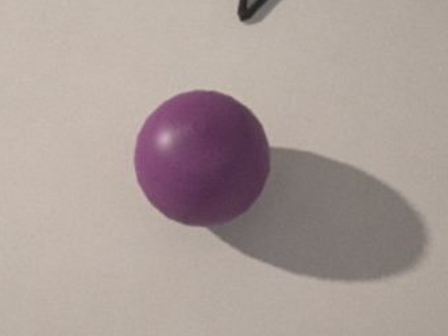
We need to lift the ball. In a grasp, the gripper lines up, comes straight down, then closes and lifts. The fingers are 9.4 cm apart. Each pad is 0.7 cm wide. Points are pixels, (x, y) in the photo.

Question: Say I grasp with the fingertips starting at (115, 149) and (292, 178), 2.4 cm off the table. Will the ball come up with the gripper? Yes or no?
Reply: Yes
